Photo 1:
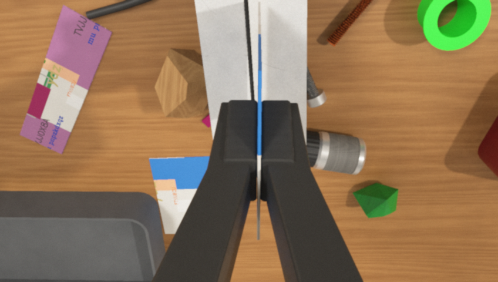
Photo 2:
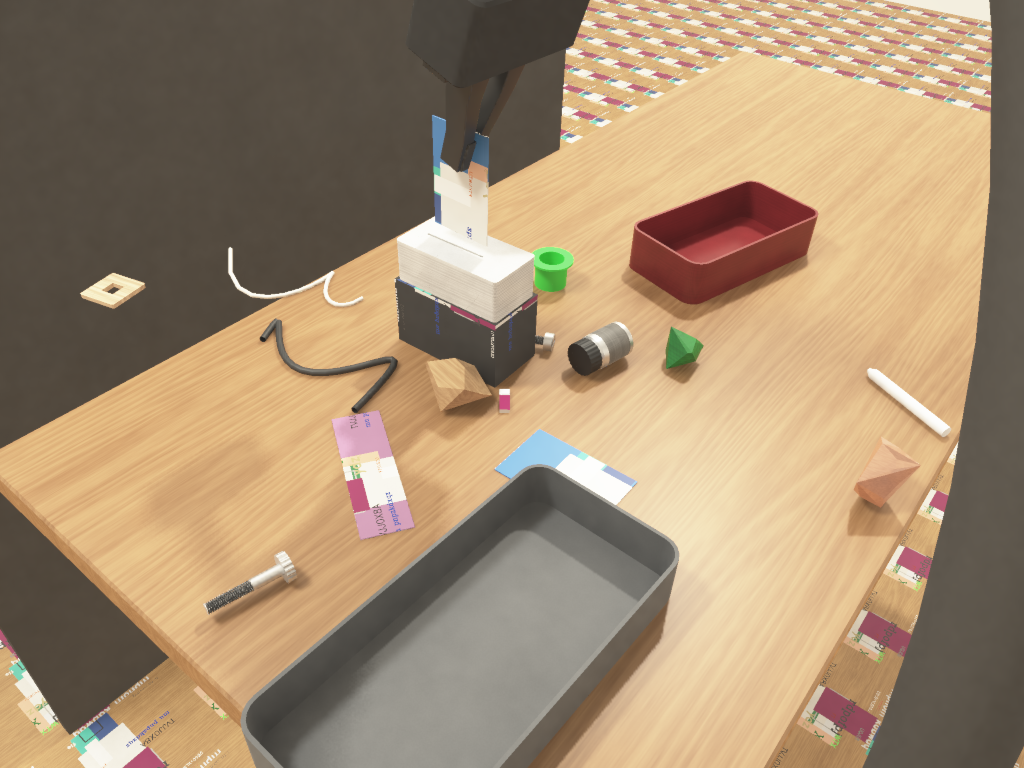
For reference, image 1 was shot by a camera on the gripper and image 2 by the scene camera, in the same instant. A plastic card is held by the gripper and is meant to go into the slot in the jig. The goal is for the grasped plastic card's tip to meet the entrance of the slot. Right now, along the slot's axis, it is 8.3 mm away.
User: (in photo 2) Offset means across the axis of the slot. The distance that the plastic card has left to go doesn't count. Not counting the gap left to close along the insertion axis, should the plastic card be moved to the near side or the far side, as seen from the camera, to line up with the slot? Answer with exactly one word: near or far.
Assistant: near

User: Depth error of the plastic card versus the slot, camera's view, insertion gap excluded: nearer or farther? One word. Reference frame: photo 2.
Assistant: farther

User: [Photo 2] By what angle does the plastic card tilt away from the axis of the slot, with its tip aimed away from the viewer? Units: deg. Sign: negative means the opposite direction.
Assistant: 0

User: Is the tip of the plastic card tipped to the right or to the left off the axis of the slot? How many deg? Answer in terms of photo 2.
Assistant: 1° left

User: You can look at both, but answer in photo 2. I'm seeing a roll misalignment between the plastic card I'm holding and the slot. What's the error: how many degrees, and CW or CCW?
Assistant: 4° CW

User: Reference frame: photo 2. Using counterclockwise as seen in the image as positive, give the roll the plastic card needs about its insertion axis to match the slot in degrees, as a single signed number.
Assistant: 4

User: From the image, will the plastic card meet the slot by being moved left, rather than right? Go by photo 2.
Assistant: Yes

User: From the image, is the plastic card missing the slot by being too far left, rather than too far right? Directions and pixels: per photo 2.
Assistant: No
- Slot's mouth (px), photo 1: (249, 53)
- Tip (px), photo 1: (258, 63)
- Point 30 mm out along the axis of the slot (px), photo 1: (247, 75)
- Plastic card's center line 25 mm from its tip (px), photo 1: (258, 83)
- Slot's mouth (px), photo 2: (455, 244)
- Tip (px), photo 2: (460, 234)
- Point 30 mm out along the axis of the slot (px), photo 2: (454, 209)
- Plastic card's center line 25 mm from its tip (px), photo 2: (460, 204)
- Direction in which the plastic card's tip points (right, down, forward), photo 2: [-0.03, 0.77, 0.64]
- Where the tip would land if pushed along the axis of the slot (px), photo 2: (460, 243)
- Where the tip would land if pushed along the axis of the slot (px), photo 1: (258, 57)
